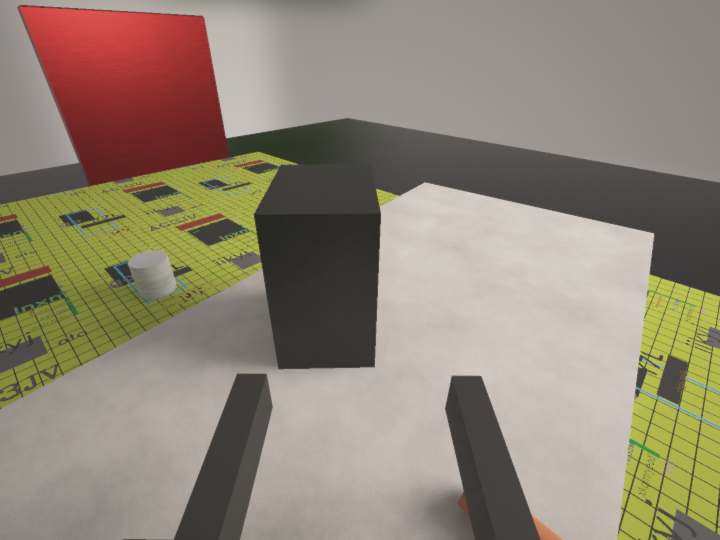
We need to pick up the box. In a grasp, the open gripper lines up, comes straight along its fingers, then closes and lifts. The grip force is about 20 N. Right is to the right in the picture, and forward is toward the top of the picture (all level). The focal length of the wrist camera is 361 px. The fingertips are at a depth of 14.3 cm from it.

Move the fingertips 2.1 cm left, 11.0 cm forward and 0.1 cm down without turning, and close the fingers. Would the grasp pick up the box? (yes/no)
yes
